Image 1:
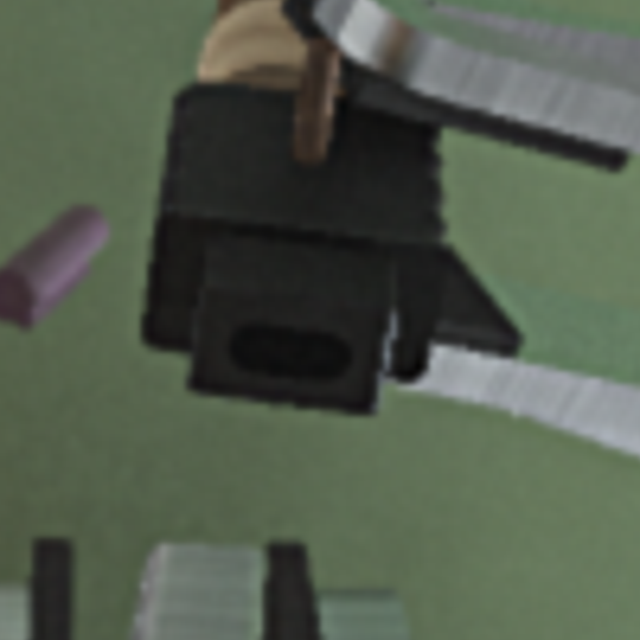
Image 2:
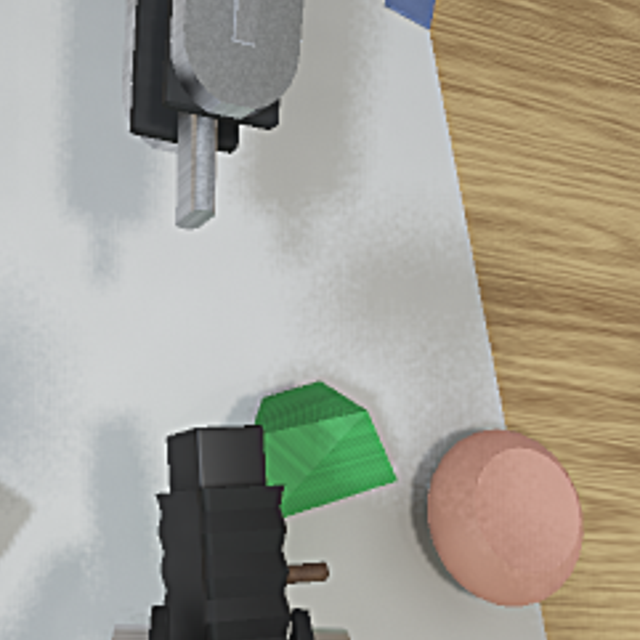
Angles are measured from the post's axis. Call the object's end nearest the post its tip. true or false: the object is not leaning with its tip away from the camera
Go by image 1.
false
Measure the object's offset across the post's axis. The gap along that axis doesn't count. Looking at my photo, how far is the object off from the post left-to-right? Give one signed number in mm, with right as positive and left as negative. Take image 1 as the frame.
+3 mm
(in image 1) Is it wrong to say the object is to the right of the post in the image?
No
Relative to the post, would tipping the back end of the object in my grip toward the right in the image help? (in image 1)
Yes
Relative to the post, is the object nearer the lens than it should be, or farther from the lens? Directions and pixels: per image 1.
Nearer
